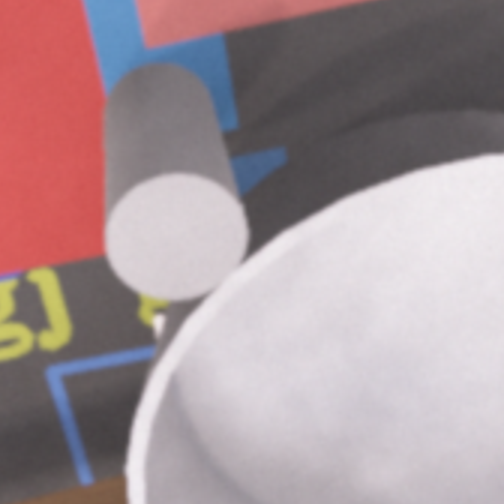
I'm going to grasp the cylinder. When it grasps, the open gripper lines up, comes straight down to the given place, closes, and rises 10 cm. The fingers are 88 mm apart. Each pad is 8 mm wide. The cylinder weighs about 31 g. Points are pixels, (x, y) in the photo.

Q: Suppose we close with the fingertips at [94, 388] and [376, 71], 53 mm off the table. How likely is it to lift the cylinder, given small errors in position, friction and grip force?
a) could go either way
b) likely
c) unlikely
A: a
